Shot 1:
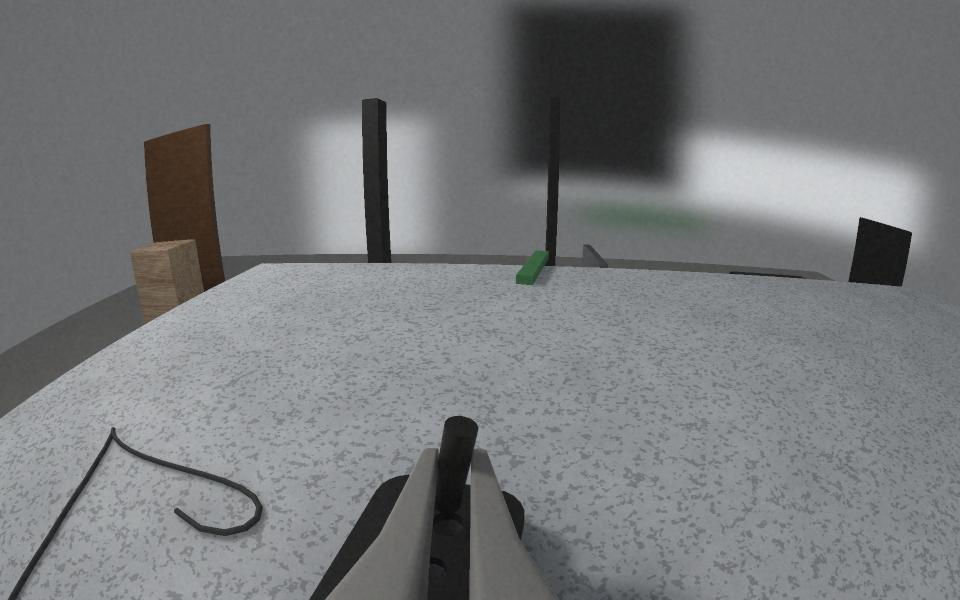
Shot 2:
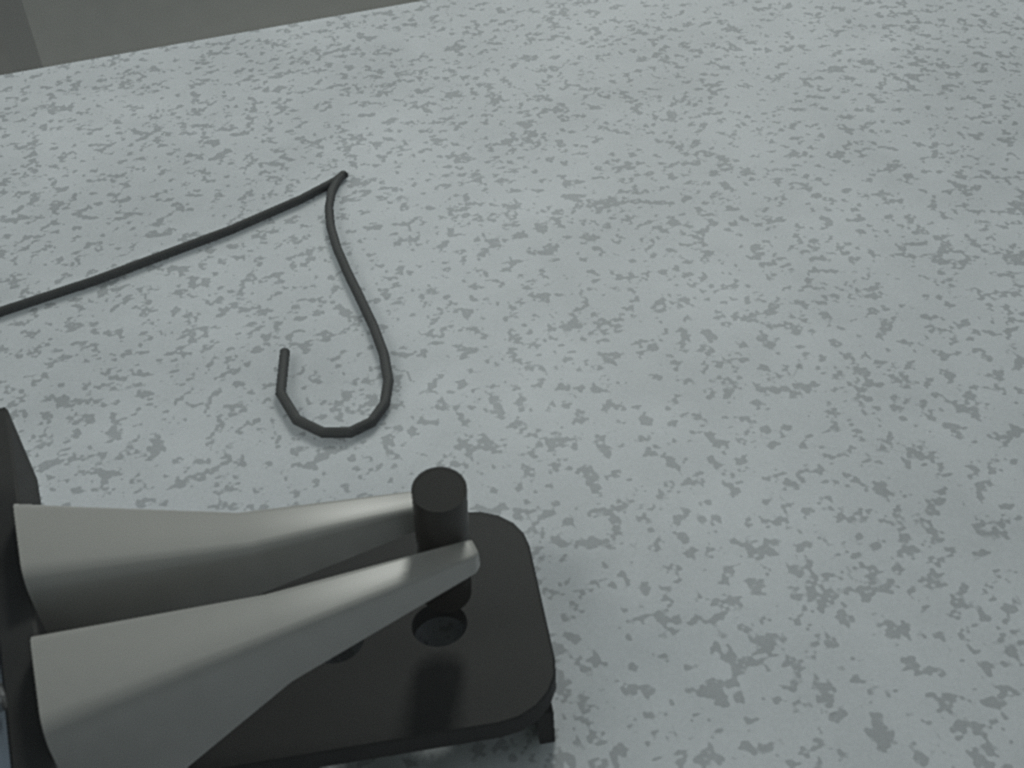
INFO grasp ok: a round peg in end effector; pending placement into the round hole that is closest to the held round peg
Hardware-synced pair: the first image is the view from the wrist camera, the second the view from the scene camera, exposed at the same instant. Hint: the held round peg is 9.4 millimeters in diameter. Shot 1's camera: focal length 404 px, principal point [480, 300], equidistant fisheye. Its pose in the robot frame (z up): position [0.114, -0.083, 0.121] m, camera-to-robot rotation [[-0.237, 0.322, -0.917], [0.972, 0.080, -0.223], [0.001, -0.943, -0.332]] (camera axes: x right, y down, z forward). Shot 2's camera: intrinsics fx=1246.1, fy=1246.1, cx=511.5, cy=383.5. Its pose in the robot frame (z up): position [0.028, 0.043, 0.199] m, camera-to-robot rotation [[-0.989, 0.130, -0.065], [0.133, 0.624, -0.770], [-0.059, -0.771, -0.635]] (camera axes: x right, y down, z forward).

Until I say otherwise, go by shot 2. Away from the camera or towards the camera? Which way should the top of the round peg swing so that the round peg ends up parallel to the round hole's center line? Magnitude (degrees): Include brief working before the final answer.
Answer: If it were straight, the round peg would be seen about 42° from end-on
It's seen about 32° from end-on
Its top leans 42 - 32 = 10° towards the camera, so its leading end points away from the camera
So: away, 10°
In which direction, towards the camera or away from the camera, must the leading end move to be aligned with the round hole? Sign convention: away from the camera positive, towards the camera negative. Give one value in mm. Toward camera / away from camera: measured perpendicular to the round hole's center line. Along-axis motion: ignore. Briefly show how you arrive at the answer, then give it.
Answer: Shot 2: leading end at [446, 590], round hole at [439, 624]
Shot 1: leading end at [446, 502], round hole at [447, 523]
Let g be the gap along the axis, d the offset away from shot 2's camera, and s the offset to the right in shot 2
s ≈ 2.2 mm
In shot 2 it looks 5.9 mm out along the axis: 0.64 g + 0.76 d - 0.01 s = 5.9
In shot 1 it looks 0.1 mm across the axis (right is positive): -0.94 d + 0.33 s = 0.1
Solving: g = 8.5 mm, d = 0.7 mm
So: -0.7
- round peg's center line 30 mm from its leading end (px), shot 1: [460, 432]
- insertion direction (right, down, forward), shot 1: [0.00, 0.94, 0.33]
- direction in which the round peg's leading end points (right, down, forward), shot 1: [-0.18, 0.93, 0.33]
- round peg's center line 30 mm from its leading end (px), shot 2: [439, 496]
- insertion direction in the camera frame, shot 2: [0.06, 0.77, 0.63]
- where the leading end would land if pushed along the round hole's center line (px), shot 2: [450, 620]
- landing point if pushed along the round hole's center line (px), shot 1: [447, 518]
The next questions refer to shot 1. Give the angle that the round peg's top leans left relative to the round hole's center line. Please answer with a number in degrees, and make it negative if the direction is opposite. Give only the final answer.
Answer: -10
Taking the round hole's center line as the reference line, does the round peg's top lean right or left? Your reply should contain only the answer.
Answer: right
